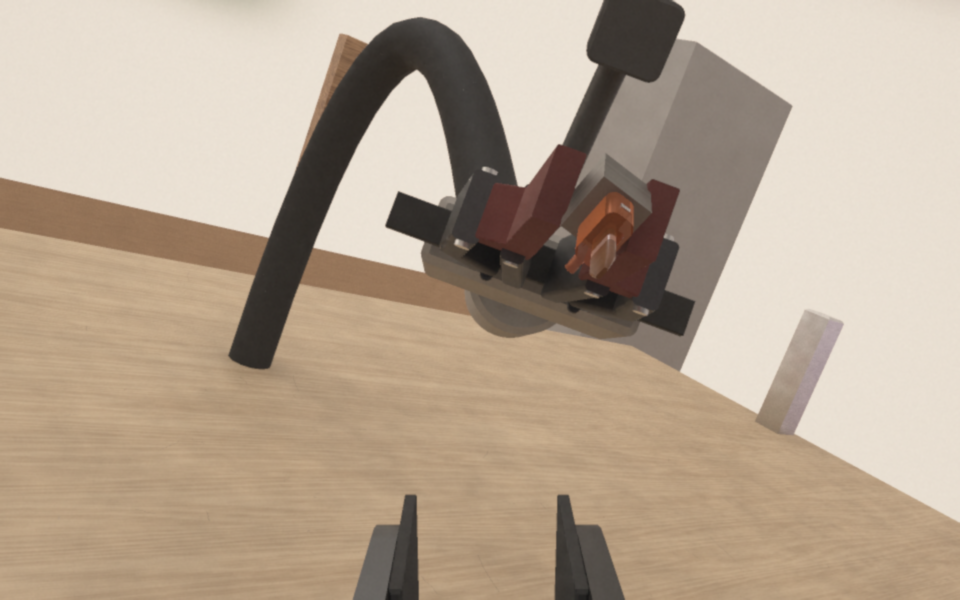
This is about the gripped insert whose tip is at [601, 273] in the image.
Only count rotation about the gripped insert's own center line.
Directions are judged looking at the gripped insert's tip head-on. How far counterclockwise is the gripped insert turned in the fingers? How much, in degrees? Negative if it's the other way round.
-17

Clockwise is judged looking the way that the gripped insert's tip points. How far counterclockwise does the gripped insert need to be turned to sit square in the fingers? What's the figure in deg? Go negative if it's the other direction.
-17
